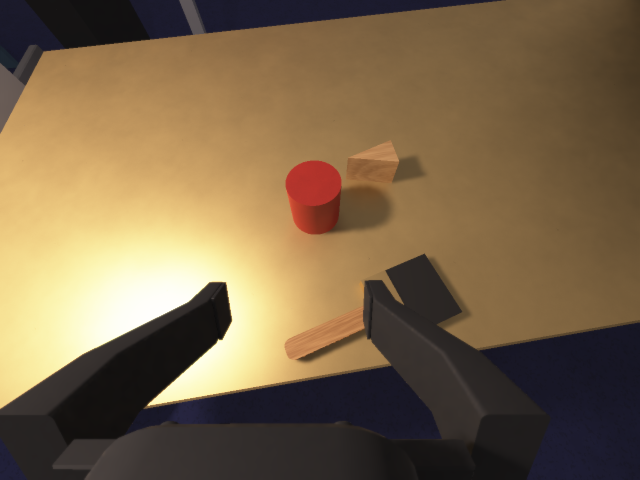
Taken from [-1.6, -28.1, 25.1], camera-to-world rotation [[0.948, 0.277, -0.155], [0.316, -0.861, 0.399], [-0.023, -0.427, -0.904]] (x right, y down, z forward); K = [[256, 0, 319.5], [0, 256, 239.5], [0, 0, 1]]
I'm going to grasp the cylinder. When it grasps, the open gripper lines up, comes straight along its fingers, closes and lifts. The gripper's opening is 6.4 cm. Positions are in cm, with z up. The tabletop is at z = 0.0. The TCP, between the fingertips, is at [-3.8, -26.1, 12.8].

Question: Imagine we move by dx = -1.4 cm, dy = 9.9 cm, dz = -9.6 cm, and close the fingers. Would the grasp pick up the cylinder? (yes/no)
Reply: no
